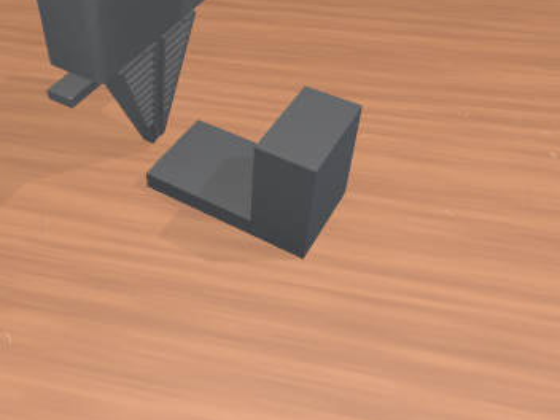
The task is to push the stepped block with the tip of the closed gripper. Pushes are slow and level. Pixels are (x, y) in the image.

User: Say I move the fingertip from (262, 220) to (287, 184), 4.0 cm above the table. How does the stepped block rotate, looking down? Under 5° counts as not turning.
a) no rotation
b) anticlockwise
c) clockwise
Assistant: b
